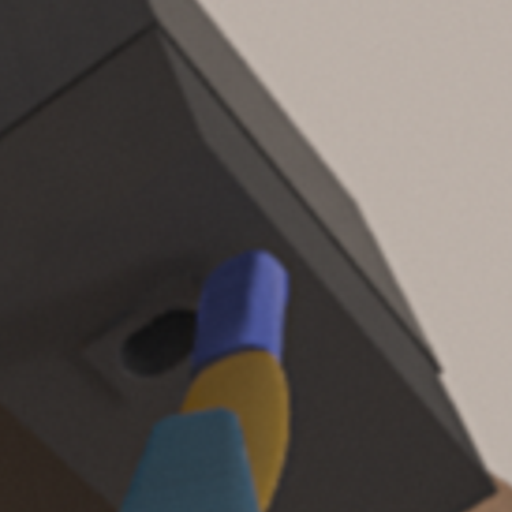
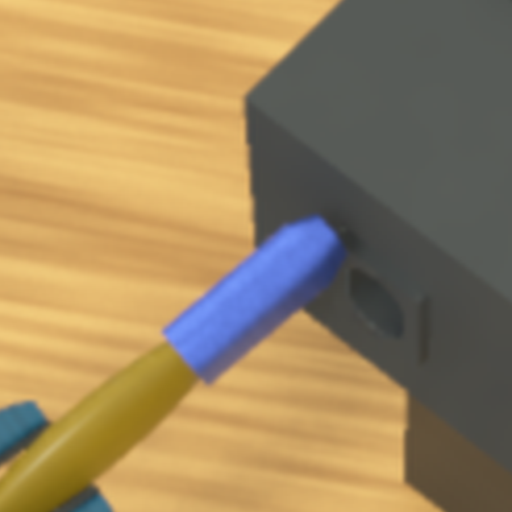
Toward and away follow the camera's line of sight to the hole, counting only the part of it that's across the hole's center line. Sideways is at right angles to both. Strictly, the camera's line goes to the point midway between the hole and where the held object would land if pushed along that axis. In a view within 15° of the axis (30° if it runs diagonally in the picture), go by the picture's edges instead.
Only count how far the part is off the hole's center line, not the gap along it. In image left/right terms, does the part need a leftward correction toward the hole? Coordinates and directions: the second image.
No
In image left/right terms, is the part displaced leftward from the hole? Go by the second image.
Yes
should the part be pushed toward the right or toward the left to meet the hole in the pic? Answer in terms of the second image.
toward the right
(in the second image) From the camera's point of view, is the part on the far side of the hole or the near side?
The near side
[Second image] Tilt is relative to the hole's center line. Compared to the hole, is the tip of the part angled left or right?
Right.
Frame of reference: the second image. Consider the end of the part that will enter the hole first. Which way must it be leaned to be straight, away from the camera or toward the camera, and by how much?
Away from the camera, 17°
